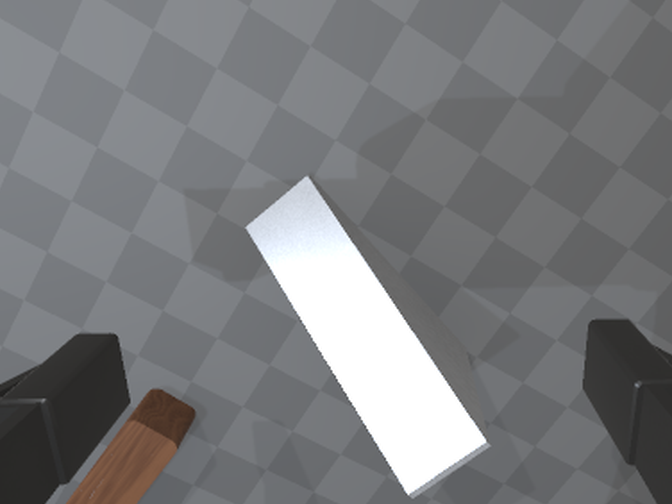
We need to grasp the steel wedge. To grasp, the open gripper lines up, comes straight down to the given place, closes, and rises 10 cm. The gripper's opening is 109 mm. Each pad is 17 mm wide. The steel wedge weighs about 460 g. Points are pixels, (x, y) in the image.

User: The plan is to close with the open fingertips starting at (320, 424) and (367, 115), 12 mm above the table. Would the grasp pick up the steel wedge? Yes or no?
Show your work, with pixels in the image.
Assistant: Way in: clear.
The fingers overlap it by 20 mm from their tips.
They meet a corner or a slope.
That's too steep for friction to hold.
Answer: No
